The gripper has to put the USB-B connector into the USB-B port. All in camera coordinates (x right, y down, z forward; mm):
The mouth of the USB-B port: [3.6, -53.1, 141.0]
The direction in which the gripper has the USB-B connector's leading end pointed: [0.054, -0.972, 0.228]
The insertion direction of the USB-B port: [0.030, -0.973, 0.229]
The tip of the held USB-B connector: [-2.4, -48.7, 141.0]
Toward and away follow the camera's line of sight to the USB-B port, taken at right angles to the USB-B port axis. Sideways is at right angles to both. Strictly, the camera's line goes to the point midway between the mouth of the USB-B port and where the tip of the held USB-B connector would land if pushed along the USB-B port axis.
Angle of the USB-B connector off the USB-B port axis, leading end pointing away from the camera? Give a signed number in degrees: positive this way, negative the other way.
-0.1

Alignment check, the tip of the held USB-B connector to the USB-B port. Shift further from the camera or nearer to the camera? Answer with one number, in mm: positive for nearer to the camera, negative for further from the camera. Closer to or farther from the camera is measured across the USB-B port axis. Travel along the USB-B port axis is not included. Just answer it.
1

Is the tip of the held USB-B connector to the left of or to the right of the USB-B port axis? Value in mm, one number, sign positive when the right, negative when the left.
-6

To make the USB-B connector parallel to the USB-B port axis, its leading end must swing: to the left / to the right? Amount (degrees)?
left, 1.4°
